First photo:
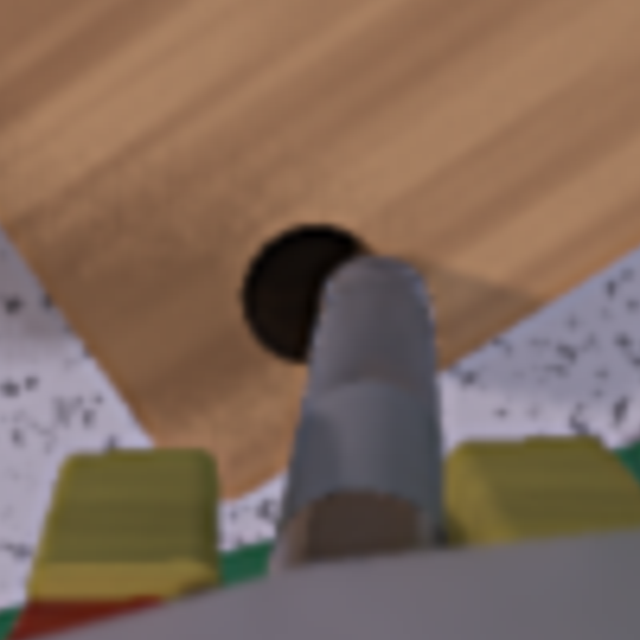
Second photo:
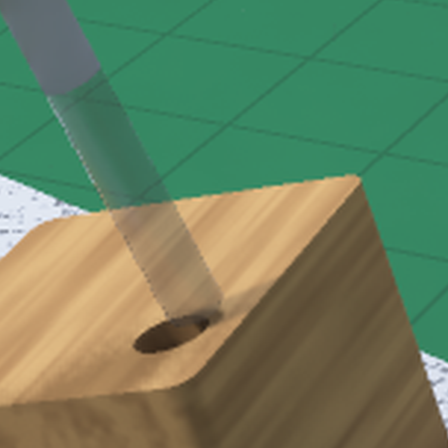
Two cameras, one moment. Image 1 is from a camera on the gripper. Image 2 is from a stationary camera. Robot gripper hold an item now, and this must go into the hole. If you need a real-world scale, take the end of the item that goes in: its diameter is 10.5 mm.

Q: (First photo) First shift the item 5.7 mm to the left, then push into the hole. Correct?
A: No. Tilt the item's tail end 9 degrees to the right, pivoting on its leading end. Then make that move, and guide it straight in.

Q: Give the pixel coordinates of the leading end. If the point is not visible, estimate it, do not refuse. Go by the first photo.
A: [376, 308]

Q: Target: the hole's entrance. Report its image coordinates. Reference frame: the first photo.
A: [313, 295]

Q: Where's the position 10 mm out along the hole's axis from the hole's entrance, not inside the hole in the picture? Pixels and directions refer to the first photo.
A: [325, 317]

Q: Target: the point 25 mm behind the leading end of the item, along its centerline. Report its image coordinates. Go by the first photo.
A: [372, 374]

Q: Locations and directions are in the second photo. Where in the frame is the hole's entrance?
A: [171, 333]

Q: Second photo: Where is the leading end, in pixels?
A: [197, 310]

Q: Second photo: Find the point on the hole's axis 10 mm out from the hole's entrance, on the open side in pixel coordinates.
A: [152, 282]

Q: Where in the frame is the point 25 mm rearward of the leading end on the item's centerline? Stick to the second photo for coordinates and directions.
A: [132, 190]

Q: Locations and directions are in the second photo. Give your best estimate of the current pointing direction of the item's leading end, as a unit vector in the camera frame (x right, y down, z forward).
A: [0.45, 0.84, 0.29]

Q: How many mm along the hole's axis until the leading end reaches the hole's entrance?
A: 1.9 mm

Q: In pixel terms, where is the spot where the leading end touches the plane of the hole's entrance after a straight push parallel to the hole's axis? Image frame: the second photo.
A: [200, 320]

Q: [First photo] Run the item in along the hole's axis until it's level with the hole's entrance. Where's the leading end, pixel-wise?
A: [373, 304]
